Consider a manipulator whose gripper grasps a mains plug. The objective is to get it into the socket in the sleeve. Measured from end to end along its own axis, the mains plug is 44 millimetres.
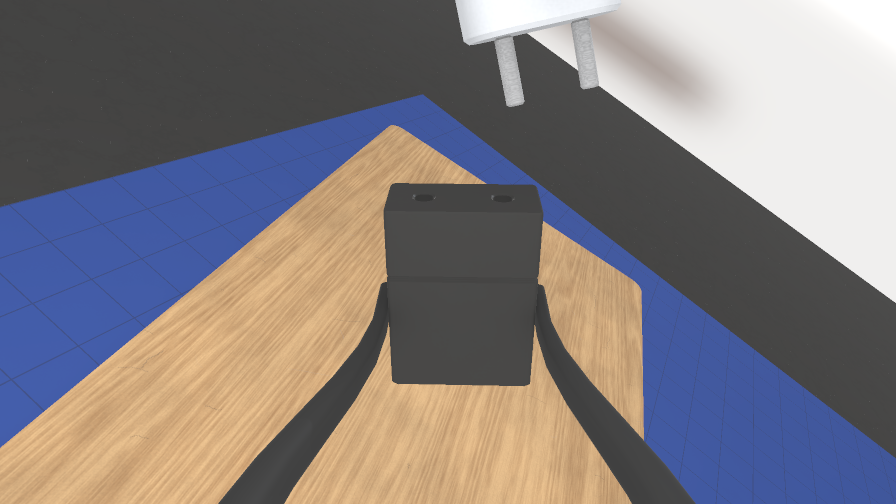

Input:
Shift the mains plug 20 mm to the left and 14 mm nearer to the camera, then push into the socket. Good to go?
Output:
No. Tilt the mains plug's rear end 14° to the right and 11° nearer to the camera, pivoting on its tip. Turn it 12° clockwise, as seen from its rear end. Then make that move, and slide it straight in.
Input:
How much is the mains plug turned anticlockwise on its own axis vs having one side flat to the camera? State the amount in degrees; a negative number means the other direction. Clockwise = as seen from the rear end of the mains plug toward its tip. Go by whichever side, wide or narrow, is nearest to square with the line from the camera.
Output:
18
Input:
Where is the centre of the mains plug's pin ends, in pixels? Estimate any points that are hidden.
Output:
[553, 96]
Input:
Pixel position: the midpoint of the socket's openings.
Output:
[463, 197]
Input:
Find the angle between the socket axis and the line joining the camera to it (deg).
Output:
67
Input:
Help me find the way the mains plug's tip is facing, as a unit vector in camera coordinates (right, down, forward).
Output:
[0.22, 0.94, 0.26]
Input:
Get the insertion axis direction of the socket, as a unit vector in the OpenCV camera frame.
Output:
[0.00, 0.88, 0.47]
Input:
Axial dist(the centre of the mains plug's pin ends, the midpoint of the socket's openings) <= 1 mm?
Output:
no
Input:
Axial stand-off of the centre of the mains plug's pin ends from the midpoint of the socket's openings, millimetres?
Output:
21 mm
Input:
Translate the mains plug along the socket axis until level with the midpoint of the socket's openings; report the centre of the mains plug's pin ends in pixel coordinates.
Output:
[546, 179]
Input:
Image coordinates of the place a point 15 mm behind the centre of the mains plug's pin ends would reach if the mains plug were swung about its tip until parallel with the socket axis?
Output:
[558, 31]
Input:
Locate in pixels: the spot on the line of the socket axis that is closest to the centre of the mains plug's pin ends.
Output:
[464, 109]
